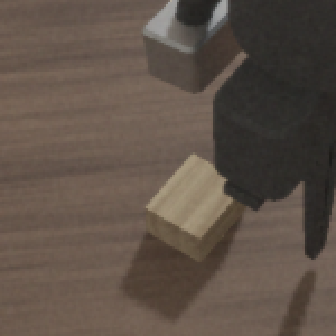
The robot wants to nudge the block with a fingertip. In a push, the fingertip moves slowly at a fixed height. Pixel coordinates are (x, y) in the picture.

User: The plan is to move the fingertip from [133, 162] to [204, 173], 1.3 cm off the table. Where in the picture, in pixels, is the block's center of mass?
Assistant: [196, 207]

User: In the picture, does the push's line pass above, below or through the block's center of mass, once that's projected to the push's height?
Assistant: Above it

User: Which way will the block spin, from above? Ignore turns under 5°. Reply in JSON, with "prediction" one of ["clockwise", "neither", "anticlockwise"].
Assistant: {"prediction": "clockwise"}
